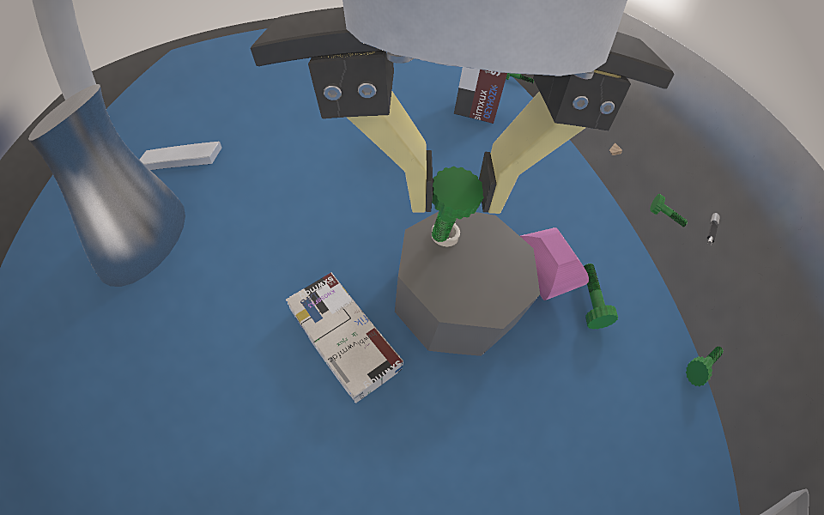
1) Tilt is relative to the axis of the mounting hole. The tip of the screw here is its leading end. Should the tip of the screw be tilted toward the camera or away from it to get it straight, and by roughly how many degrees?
Toward the camera, 14°
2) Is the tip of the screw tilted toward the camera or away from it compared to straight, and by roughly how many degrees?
Away from the camera, 14°
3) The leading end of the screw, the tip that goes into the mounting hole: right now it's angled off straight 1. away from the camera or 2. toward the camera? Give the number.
1
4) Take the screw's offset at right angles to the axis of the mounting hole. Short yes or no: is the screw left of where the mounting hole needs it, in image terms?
Yes
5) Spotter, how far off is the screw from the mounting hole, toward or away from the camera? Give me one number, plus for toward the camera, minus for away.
+4.9 mm
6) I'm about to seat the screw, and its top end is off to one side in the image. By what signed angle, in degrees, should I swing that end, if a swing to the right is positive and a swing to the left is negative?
-4°
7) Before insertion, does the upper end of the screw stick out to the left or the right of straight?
right
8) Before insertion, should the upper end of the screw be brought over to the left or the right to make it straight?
left
